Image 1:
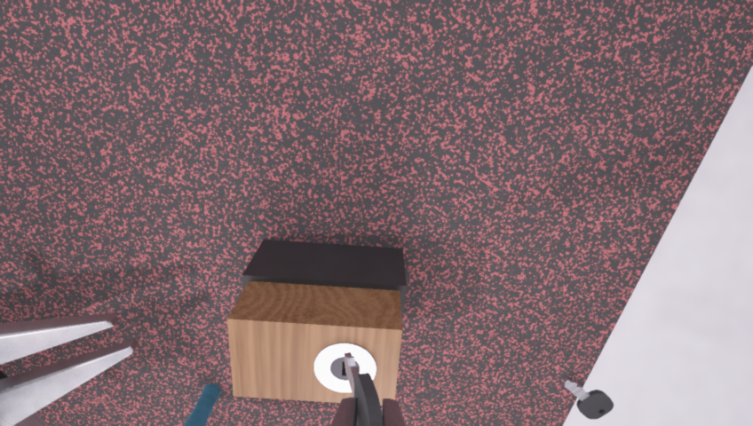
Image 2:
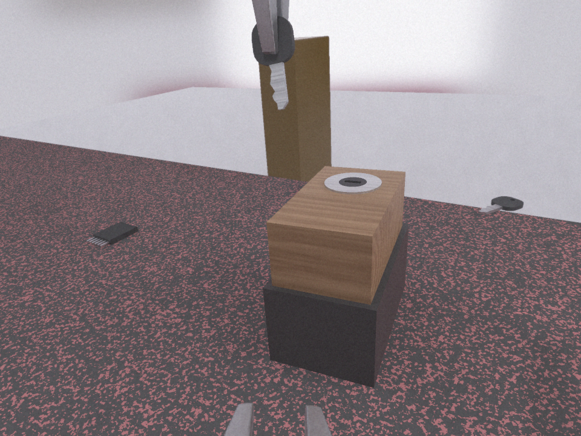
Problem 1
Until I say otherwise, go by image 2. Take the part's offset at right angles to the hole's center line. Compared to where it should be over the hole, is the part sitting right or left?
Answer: left

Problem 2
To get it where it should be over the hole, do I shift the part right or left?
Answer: right

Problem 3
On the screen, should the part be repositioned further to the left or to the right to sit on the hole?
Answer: It should be repositioned further to the right.

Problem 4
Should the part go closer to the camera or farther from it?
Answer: Closer

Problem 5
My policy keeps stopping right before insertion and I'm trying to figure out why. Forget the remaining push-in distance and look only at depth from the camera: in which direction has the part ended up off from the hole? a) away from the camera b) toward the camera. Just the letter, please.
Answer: a

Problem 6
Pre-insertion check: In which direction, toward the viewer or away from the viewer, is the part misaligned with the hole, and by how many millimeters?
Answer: Away from the viewer, 15.2 mm

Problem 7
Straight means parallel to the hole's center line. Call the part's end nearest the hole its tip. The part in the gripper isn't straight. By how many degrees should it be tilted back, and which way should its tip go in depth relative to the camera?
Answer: 16°, tip away from the camera

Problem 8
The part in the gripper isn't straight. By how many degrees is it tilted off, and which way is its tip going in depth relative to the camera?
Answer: 16°, tip toward the camera

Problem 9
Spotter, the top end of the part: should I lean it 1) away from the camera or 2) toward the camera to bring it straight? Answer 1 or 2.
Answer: 2

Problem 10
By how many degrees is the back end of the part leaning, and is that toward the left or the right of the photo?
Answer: 5°, toward the left.
